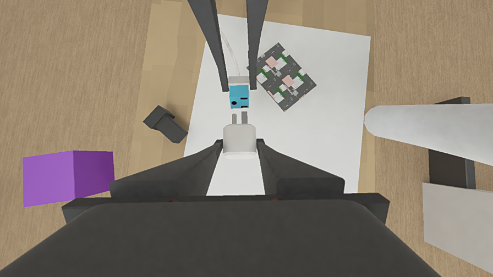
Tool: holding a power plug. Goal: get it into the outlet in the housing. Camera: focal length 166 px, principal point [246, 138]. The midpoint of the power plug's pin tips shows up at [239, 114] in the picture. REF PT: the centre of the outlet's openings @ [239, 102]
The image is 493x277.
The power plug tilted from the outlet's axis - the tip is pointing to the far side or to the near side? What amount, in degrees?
Near side, 16°

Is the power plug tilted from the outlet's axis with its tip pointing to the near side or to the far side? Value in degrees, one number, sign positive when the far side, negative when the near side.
-16

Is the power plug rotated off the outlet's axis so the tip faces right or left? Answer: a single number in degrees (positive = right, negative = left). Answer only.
0

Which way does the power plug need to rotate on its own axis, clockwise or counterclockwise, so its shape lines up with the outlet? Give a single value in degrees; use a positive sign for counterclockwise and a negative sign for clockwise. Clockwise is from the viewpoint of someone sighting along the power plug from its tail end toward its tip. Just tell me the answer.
0

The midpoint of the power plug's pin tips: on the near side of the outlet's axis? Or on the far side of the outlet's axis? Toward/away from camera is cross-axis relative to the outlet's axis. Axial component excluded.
Far side

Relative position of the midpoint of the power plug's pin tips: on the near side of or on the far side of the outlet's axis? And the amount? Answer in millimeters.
Far side, 5.8 mm
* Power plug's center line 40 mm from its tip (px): [239, 150]
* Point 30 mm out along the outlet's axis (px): [239, 125]
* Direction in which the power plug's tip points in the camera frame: [-0.02, -0.96, 0.27]
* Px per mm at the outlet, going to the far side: 0.6
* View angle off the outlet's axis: 46°
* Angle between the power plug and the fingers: 60°
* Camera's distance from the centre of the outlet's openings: 18.5 cm
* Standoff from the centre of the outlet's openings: 10.9 mm
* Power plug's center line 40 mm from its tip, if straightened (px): [239, 146]
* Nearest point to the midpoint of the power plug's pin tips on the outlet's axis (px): [239, 110]
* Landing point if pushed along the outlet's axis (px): [239, 106]
